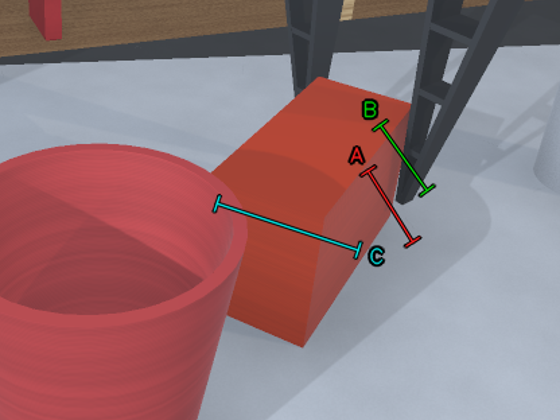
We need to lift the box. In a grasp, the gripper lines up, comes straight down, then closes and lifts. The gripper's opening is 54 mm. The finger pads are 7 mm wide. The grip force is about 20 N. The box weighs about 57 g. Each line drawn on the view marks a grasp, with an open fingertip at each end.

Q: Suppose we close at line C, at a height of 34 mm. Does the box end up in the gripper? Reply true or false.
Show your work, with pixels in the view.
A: Open fingertips: (217, 203) and (358, 250)
Way in: clear.
The fingers overlap it by 22 mm from their tips.
Width at the pads: 42 mm
Once gripped, the pads press on it head-on.
Weight: about 57 g
Center of mass: (311, 198), 31 mm horizontally from the middle of where it's gripped
The pads can hold that.
Answer: true
